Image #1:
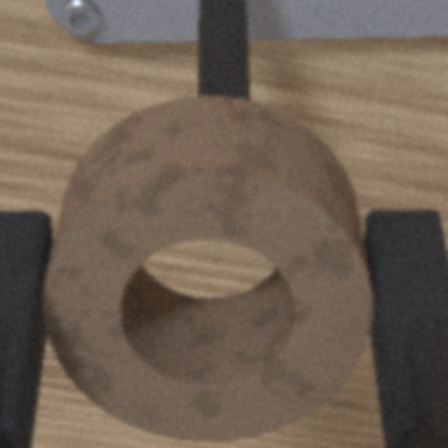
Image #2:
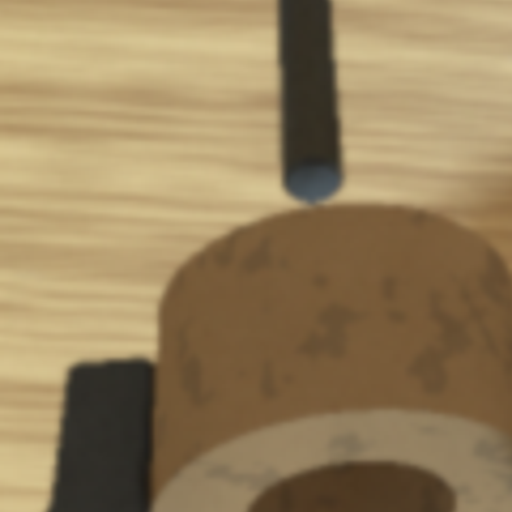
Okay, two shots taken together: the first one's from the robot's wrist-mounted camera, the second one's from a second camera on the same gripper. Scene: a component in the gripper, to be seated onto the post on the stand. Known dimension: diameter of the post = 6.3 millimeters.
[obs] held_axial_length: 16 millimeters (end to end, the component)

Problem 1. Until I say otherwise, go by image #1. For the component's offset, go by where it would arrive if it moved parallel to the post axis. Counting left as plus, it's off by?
2 mm

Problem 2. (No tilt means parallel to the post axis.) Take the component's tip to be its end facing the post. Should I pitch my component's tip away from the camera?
No.

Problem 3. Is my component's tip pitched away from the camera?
Yes.

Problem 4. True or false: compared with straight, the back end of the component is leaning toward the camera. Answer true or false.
true

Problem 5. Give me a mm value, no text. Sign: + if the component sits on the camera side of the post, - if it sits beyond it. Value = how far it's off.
-1

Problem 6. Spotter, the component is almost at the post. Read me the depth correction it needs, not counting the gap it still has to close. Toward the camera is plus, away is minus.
+1 mm
